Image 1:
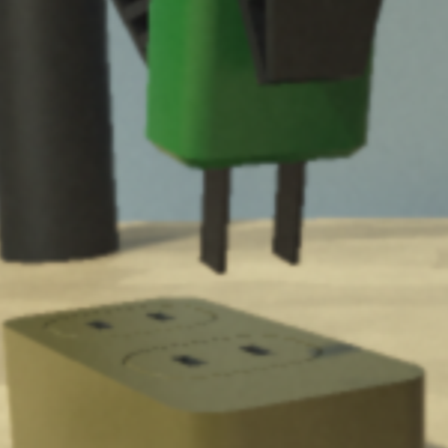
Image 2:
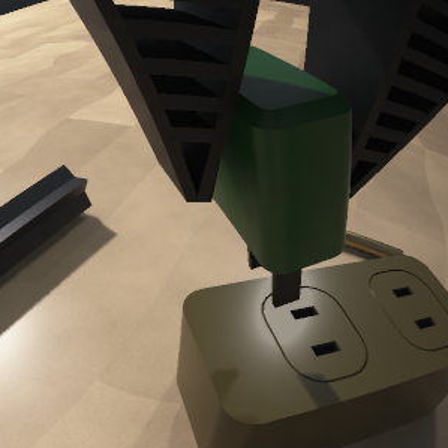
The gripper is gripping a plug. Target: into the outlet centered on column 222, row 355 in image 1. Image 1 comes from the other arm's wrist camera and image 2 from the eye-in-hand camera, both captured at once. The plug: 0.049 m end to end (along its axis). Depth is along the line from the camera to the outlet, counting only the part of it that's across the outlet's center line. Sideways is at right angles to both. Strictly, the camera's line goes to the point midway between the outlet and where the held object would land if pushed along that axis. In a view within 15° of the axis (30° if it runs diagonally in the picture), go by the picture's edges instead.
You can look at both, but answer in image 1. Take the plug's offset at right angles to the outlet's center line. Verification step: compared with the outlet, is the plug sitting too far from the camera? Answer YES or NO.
NO

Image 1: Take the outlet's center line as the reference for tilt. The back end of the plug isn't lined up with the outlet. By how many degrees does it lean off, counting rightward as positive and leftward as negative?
+6°

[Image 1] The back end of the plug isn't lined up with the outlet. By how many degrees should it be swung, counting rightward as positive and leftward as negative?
-6°

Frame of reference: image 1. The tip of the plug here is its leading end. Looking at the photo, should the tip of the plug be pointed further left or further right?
It should be pointed further right.

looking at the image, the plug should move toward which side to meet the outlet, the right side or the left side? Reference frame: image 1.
the left side

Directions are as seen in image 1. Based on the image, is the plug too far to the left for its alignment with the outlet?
No

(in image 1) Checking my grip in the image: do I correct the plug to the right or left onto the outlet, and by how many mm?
Left, 4.9 mm

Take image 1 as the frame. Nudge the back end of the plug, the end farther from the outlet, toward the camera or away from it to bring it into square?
Away from it

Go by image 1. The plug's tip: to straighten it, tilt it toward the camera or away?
Toward, by 11°.

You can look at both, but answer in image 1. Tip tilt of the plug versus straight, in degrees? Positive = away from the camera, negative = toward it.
+11°
